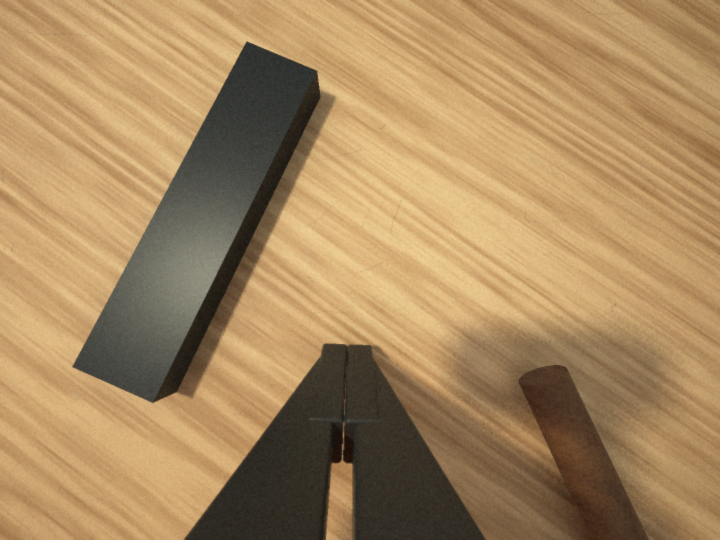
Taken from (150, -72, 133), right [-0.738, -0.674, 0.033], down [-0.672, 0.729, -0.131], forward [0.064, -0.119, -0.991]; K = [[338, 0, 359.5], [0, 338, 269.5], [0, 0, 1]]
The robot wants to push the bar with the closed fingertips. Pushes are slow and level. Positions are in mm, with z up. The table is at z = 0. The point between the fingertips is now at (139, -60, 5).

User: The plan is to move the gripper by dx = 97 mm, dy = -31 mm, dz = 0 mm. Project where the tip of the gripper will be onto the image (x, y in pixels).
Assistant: (221, 132)

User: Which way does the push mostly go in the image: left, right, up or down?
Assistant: up

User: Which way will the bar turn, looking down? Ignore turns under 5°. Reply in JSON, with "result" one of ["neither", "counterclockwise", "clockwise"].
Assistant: {"result": "counterclockwise"}
